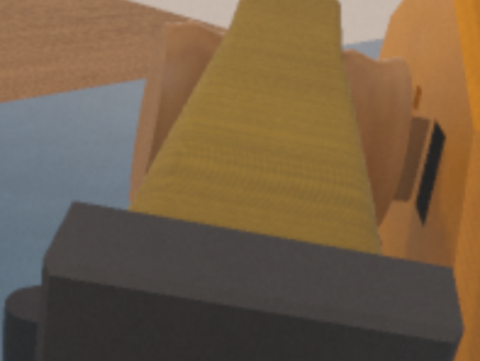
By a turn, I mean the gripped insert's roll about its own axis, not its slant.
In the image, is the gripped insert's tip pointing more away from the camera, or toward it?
away
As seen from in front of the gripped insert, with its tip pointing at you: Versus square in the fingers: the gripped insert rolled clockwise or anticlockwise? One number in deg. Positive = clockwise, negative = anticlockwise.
+13
